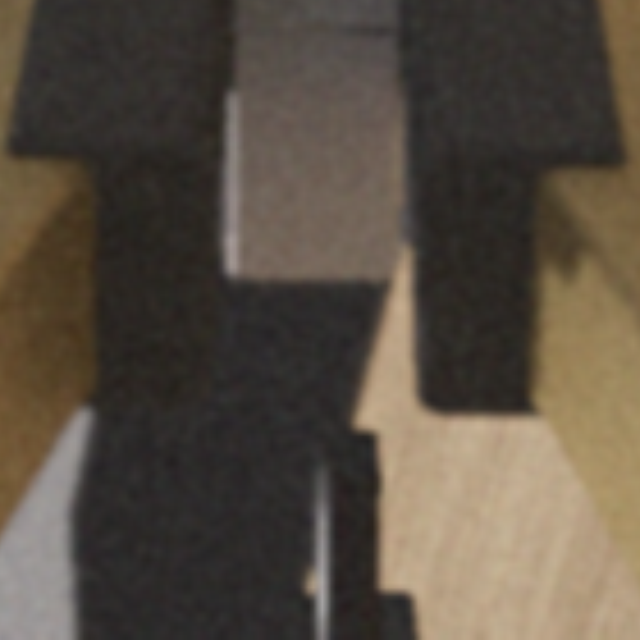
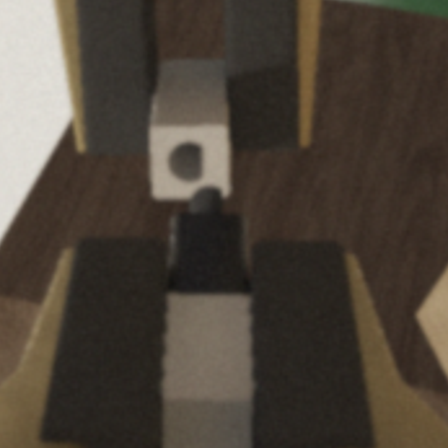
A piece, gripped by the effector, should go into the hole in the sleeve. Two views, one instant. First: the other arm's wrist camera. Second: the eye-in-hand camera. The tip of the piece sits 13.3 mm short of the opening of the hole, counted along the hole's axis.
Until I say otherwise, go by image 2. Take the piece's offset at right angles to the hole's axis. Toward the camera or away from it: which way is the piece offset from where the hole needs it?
Toward
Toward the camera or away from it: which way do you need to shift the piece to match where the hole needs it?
Away
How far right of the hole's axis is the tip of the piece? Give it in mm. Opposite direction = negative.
+2.6
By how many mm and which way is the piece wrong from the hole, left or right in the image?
2.6 mm right
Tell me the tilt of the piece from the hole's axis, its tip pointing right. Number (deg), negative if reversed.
0
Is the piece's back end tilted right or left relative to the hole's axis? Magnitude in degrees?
0°
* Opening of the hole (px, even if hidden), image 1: [313, 232]
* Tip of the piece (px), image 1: [357, 451]
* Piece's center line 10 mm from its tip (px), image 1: [356, 603]
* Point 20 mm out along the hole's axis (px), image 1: [309, 544]
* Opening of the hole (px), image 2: [189, 162]
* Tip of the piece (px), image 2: [210, 203]
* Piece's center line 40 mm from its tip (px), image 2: [207, 403]
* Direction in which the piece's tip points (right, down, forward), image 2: [0.03, -0.28, 0.96]
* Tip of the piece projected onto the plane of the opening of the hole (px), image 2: [211, 155]
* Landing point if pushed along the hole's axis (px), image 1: [361, 241]
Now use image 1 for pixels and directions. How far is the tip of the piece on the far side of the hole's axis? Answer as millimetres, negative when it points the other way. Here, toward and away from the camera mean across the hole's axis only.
-0.7
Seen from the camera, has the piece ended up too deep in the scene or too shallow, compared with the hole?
Too shallow
